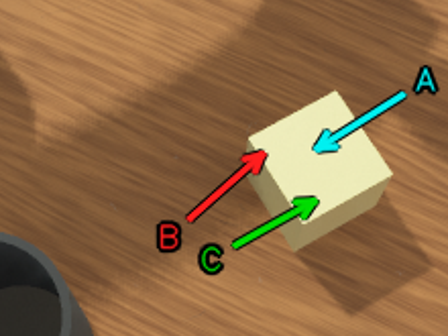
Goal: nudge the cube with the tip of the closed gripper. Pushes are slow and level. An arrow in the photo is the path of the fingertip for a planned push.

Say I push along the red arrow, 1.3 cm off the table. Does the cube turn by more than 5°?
Yes
